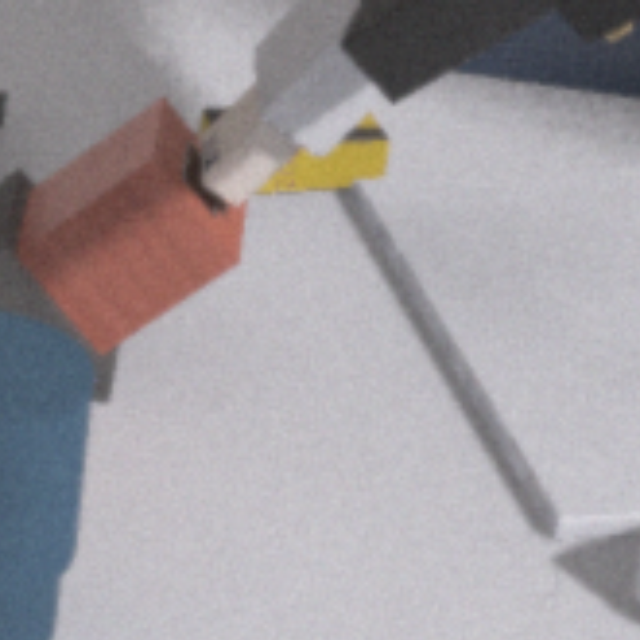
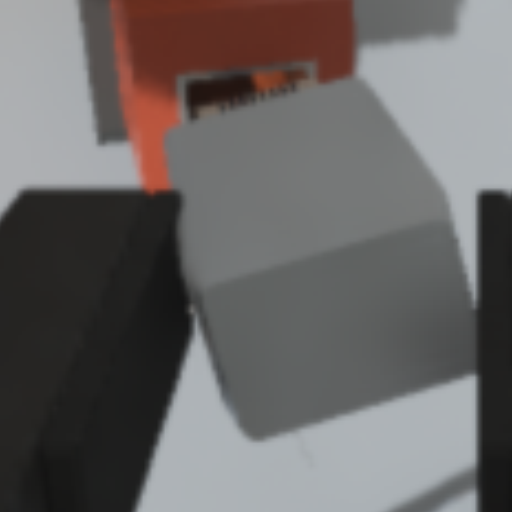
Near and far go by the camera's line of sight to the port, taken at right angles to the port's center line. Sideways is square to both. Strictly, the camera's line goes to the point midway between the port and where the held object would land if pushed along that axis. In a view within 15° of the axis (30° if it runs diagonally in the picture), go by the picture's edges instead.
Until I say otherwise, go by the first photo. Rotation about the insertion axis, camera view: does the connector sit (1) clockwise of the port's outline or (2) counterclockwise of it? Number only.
2
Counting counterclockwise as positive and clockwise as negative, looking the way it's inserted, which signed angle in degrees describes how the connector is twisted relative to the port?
11°
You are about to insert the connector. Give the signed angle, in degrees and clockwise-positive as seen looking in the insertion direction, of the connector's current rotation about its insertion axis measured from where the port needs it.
-11°
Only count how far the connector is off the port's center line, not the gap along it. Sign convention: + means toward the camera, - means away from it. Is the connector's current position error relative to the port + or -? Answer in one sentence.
The error is -.
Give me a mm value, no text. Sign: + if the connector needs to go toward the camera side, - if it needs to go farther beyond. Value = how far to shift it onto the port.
1
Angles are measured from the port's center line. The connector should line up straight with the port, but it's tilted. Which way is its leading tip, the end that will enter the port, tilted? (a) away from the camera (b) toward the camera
a
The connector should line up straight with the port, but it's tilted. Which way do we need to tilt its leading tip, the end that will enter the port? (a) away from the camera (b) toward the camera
b
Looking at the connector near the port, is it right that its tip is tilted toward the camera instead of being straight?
No
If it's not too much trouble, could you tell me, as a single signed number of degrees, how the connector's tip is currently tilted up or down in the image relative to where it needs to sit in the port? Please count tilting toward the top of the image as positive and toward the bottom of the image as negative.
-10°
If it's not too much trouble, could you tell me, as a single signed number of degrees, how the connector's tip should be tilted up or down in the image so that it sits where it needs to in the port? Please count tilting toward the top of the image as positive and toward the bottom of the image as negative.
+10°
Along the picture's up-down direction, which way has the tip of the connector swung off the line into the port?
Downward
